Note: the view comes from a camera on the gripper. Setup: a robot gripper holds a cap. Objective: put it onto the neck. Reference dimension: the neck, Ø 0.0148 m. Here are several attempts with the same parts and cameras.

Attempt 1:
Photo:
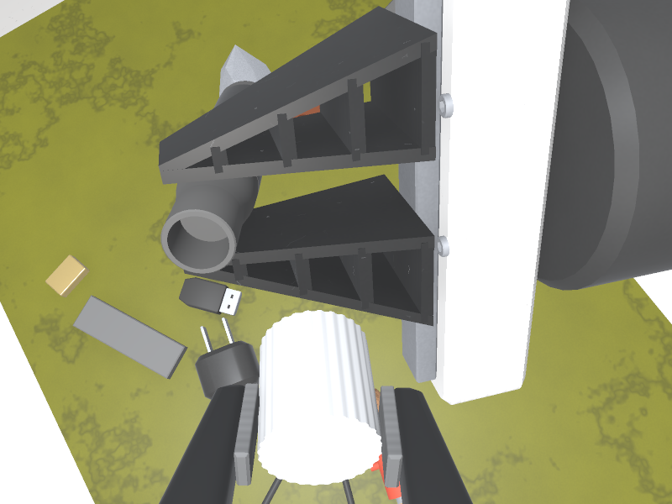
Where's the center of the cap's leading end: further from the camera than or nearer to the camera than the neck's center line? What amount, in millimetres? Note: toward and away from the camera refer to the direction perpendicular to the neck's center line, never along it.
14.6 mm further
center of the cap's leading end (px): [313, 347]
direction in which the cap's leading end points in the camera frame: [-0.07, -0.63, 0.77]

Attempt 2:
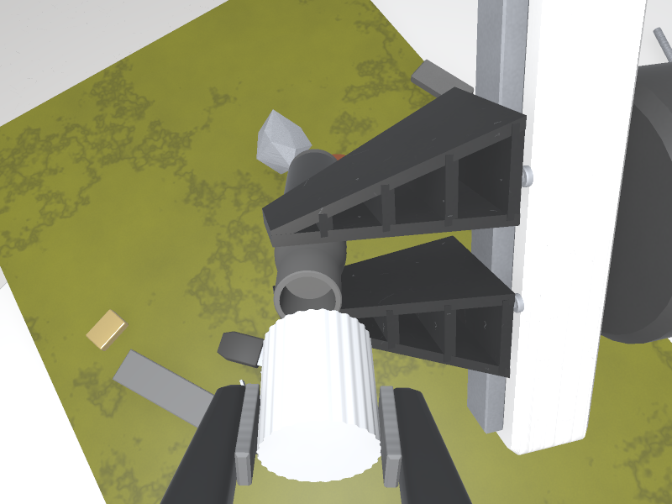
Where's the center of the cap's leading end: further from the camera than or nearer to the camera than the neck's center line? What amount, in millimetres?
3.1 mm further
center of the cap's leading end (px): [317, 344]
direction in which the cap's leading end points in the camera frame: [-0.03, -0.68, 0.73]
